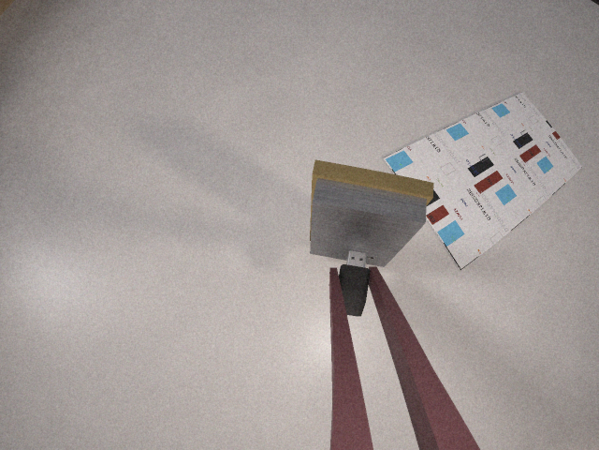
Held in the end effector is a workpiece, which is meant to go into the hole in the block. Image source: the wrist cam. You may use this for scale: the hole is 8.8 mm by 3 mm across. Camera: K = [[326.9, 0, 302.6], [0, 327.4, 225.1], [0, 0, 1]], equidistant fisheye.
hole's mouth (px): (364, 256)
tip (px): (357, 252)
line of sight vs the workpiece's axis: 73 degrees
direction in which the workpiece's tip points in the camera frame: [0.19, -0.92, 0.34]
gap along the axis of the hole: 0.02 cm
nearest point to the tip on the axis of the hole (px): (364, 256)
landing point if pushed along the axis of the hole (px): (357, 251)

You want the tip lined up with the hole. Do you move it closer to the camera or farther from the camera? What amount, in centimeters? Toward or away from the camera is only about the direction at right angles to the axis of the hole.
farther, 0.55 cm

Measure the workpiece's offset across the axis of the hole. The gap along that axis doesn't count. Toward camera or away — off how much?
5.5 mm toward the camera.

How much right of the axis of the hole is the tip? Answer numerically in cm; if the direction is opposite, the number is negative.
-0.33

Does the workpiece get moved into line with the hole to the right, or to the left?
right

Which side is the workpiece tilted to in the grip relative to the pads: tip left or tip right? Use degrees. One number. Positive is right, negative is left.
11

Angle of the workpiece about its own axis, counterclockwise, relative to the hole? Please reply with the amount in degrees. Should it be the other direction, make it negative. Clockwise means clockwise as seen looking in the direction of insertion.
0

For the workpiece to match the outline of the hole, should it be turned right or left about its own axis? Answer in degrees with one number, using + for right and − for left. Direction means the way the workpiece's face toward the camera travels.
0
